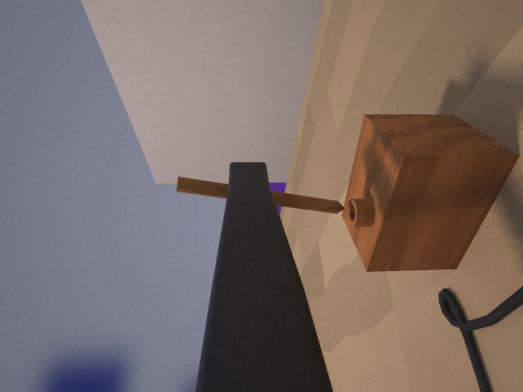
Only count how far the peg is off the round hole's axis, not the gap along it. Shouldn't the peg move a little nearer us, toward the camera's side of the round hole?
Yes
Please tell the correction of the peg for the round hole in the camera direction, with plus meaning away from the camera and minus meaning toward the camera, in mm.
-2.3 mm
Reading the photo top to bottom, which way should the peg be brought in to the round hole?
Toward the bottom
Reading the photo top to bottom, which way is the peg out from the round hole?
Toward the top
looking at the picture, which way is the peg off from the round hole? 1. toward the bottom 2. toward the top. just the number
2
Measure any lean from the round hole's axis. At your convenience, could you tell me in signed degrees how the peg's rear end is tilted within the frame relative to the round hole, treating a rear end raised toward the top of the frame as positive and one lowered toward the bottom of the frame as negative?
+8°
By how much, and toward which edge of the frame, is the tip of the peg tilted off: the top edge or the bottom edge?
8° toward the bottom edge
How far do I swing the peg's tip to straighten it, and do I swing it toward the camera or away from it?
15°, toward the camera
